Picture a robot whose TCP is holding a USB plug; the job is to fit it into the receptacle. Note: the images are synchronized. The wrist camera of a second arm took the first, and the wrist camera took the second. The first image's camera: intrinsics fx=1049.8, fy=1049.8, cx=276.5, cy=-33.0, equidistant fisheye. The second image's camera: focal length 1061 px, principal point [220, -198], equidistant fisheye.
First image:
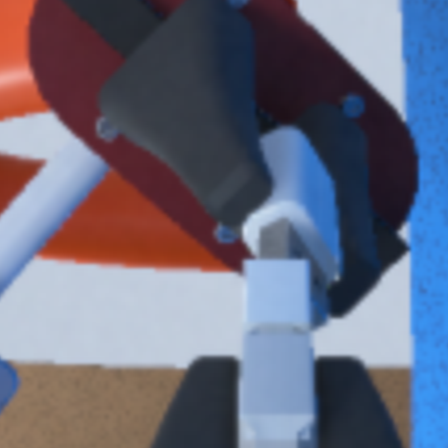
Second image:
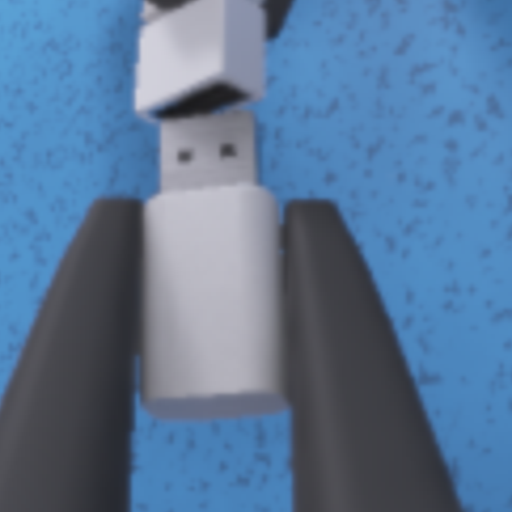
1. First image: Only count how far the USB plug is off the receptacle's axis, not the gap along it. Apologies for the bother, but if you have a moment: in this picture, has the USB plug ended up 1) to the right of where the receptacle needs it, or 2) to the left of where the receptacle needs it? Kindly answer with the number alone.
1

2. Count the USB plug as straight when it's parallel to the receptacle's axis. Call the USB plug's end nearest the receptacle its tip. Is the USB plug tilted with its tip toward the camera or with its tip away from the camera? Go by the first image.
It's tilted 3° with its tip toward the camera.
